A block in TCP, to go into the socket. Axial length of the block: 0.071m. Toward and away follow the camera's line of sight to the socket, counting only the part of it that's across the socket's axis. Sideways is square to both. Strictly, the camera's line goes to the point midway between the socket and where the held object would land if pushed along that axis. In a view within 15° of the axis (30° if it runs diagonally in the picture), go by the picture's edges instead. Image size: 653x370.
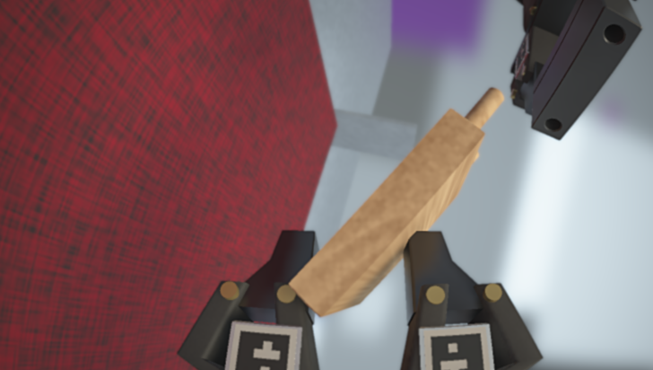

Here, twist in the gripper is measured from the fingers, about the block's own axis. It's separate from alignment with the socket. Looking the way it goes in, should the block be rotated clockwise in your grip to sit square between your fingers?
Yes
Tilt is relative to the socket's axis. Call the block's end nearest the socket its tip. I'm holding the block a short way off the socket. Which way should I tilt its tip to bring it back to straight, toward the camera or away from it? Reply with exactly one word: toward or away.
away
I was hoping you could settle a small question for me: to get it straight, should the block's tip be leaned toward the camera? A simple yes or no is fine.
No
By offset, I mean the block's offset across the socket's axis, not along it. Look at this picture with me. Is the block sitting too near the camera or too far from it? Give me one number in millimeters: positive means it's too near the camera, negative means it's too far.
-16 mm
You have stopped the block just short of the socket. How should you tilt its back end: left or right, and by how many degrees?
Right, 25.0°
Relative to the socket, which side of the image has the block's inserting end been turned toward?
Right
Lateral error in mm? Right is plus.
-30 mm
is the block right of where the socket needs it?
no
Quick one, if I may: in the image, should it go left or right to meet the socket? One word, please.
right
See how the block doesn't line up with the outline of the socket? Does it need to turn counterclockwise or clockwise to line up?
clockwise
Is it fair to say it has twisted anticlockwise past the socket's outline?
Yes
